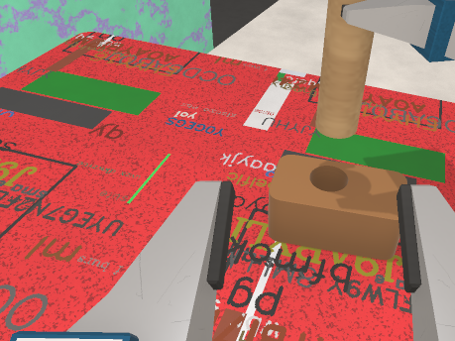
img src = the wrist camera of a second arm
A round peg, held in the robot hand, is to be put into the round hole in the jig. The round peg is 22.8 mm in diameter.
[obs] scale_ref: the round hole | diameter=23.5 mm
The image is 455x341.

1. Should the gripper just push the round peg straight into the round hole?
Yes. It's lined up and straight, so slide it straight in.
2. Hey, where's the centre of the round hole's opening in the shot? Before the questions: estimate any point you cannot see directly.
[329, 178]
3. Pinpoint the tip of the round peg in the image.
[336, 126]
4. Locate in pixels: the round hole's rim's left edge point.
[309, 175]
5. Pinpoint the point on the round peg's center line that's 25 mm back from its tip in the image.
[341, 86]
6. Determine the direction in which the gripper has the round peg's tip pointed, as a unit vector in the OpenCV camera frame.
[-0.09, 0.77, 0.63]
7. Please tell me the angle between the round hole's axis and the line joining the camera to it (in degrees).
48
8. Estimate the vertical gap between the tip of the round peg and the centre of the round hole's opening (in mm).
38.8
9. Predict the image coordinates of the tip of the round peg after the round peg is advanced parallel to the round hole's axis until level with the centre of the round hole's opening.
[329, 178]
